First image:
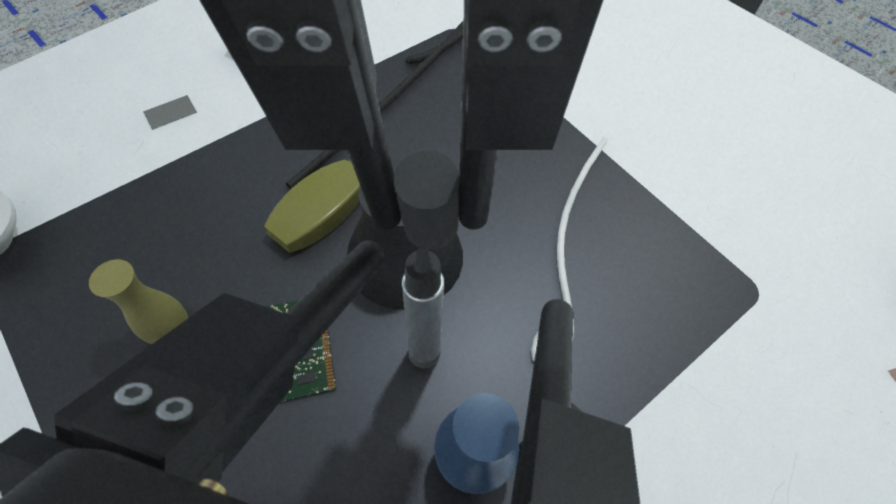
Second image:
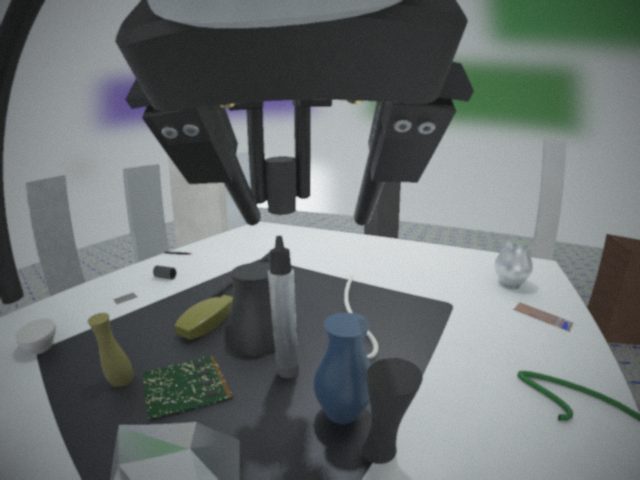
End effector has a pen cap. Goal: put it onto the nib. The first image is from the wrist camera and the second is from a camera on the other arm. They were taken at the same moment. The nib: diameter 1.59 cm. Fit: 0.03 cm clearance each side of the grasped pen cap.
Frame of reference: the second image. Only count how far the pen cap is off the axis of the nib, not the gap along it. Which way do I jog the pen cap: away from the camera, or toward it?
toward
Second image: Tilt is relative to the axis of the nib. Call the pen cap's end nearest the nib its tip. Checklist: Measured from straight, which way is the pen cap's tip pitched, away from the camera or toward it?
The tip is pitched 10° away from the camera.
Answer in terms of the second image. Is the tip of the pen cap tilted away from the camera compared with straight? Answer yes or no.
yes
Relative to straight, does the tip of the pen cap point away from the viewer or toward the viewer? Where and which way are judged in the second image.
away
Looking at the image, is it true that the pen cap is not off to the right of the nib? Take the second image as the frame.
No
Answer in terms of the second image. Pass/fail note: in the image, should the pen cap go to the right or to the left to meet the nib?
To the left
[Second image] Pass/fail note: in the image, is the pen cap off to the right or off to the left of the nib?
Off to the right
